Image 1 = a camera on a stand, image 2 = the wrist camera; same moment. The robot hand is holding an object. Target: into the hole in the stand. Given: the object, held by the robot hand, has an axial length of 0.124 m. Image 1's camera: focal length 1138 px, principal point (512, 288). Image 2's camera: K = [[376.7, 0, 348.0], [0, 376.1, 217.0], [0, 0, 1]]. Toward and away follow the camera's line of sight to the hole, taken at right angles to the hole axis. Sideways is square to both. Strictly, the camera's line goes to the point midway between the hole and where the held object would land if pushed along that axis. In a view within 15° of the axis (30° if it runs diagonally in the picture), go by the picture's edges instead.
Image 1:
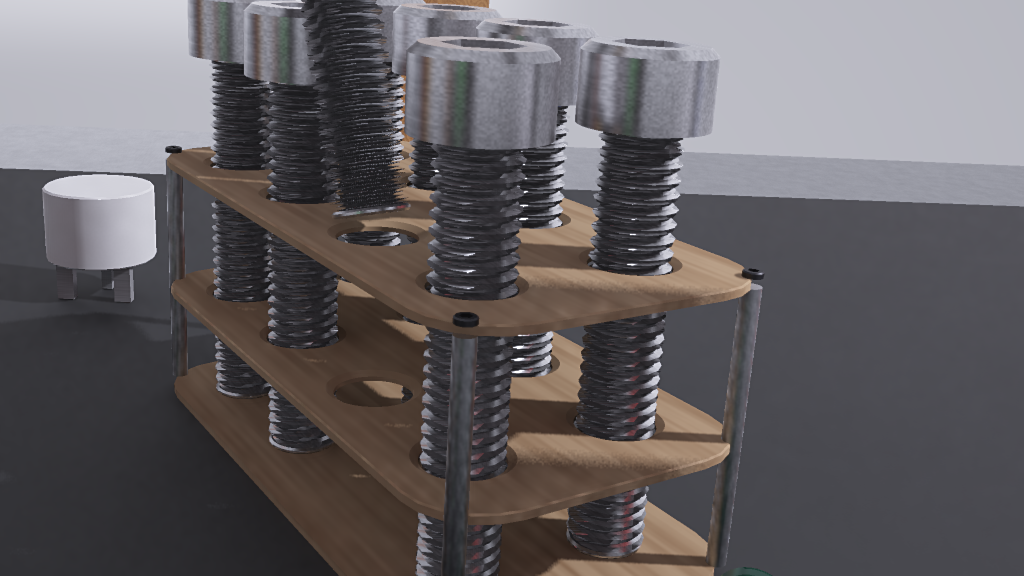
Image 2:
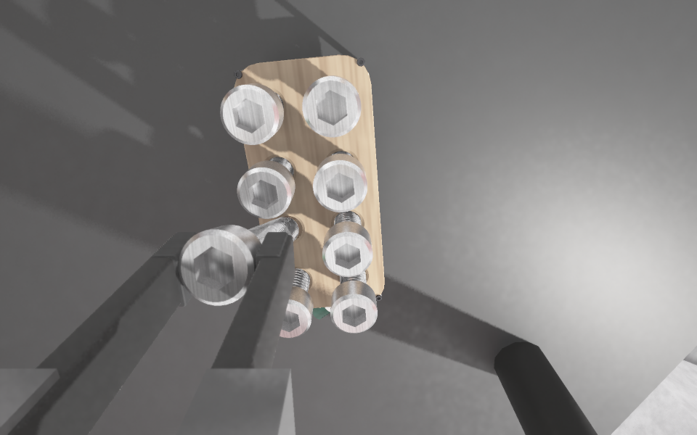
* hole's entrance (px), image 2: (288, 229)
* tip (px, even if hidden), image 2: (285, 230)
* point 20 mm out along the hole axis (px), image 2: (284, 241)

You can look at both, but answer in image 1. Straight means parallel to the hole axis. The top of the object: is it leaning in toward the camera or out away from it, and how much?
Out away from the camera, 14 degrees

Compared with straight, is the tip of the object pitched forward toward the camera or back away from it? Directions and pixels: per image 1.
The tip is pitched forward toward the camera.
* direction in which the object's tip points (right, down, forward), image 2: [0.06, -0.09, 0.99]
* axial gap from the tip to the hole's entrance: 4.2 mm
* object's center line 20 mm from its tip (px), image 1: (359, 132)

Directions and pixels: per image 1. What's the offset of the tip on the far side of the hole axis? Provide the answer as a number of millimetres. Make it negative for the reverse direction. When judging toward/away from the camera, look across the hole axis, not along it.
+0.8

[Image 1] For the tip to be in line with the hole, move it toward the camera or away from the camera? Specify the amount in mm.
0.8 mm toward
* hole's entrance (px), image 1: (377, 232)
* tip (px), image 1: (371, 214)

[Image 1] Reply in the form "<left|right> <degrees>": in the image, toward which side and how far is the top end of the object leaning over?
left 10

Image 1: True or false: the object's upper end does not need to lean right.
false
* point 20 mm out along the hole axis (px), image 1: (379, 151)
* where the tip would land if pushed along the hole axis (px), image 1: (371, 231)
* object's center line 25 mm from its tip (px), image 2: (277, 234)
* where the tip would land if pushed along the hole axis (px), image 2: (286, 227)

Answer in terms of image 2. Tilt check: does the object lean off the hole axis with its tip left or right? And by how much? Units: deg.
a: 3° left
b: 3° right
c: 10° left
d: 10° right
d
